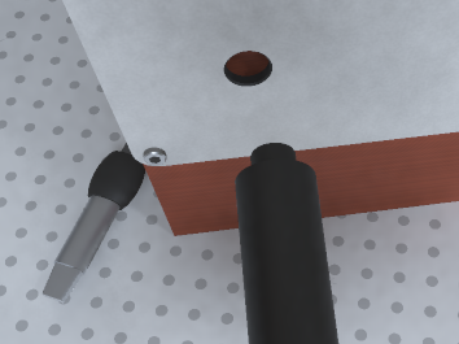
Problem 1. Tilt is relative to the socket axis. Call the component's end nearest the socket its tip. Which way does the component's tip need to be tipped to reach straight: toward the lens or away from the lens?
Away from the lens, by 4°.

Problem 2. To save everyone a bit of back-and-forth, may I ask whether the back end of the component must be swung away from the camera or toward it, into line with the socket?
Toward

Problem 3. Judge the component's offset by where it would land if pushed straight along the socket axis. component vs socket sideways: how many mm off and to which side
3 mm, right

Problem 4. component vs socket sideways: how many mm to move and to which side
3 mm, left
